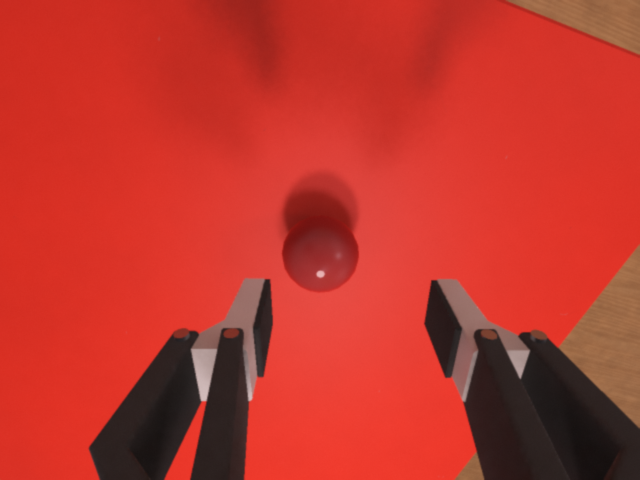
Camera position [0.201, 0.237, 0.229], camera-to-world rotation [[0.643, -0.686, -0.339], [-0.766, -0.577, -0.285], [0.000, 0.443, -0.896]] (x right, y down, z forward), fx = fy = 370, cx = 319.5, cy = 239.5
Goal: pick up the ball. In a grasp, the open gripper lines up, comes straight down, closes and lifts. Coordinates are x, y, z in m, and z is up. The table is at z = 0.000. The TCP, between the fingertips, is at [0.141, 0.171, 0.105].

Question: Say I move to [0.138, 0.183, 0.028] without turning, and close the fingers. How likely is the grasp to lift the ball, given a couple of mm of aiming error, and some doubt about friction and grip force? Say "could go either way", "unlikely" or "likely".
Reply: unlikely

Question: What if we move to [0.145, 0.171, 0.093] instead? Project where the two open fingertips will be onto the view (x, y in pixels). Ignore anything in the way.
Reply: [280, 278] and [426, 278]

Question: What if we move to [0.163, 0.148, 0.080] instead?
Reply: [347, 264] and [482, 264]
